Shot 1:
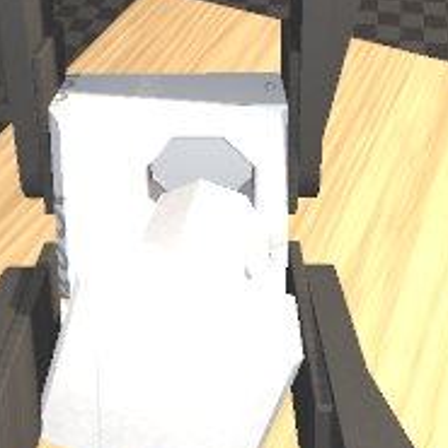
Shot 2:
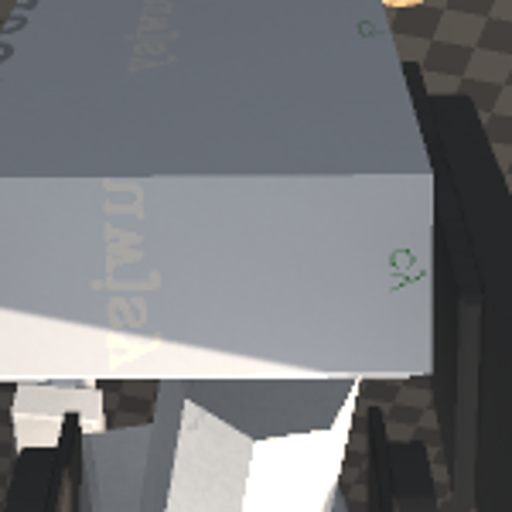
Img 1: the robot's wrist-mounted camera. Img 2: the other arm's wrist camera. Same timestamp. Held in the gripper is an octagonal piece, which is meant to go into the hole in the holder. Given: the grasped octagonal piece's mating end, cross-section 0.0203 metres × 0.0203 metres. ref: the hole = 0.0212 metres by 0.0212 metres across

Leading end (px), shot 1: (207, 232)
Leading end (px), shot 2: (263, 352)
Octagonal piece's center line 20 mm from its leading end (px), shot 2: (237, 492)
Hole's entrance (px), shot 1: (199, 190)
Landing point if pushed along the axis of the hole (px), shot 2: (262, 263)
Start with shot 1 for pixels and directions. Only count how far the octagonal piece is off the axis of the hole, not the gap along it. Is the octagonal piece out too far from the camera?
Yes
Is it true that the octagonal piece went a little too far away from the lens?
Yes
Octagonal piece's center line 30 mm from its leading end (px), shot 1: (169, 362)
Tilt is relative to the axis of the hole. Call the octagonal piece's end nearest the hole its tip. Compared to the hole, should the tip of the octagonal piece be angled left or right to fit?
Left.
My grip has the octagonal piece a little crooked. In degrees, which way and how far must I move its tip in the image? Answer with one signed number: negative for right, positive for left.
9°
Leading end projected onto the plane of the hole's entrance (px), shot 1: (208, 202)
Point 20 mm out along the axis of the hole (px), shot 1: (196, 247)
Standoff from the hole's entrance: 11 mm
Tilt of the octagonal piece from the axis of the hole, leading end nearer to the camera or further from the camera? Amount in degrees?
Nearer, 7°
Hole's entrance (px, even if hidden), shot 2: (247, 279)
